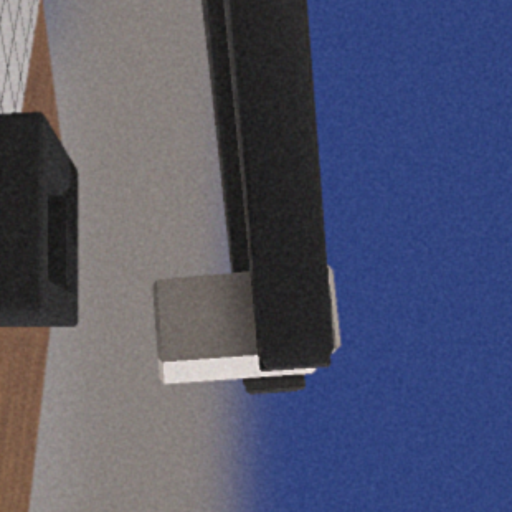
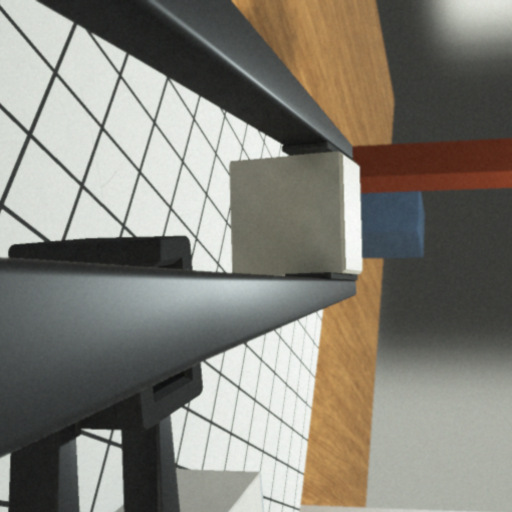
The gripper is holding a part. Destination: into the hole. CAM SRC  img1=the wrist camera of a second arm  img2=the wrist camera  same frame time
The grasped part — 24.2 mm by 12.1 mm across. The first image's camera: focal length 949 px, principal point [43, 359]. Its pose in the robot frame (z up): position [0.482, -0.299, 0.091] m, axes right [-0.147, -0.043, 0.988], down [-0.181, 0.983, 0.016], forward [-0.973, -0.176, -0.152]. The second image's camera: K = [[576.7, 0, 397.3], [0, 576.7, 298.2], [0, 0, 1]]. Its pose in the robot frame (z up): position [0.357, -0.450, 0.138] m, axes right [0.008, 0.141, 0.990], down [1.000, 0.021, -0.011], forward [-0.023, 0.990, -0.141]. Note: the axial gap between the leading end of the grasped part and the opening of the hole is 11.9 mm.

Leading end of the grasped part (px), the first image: [156, 335]
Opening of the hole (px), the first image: [63, 232]
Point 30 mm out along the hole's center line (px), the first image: [289, 228]
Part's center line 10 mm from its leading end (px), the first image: [221, 330]
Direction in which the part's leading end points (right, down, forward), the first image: [-0.99, 0.08, 0.12]
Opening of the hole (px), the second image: [168, 326]
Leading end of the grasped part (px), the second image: [242, 222]
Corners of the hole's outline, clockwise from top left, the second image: [144, 270], [179, 263], [189, 376], [157, 394]
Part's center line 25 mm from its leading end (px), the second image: [351, 215]
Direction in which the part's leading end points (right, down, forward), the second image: [-0.97, 0.02, 0.23]
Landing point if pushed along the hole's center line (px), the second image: [192, 223]
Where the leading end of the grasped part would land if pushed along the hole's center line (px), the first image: [80, 336]

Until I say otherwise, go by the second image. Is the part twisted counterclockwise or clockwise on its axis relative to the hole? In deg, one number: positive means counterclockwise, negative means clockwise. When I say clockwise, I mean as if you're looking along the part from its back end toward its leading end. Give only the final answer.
-9

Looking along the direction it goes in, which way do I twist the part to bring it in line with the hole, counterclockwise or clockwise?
Twist it 9° counterclockwise.

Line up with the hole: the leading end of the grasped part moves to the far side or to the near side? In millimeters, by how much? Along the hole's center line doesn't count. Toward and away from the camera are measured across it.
Near side, 11.2 mm

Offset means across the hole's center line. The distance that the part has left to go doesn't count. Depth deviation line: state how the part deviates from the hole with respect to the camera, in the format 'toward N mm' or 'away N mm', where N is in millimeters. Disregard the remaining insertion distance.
away 11.2 mm

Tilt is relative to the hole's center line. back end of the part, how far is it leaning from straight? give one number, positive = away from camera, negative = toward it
-4°

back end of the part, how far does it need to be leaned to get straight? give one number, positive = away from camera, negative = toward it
+4°

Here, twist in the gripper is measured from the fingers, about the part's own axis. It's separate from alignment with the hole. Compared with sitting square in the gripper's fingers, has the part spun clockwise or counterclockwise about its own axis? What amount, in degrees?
0 deg

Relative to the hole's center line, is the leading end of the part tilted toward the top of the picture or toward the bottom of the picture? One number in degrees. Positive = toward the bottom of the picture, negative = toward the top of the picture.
1
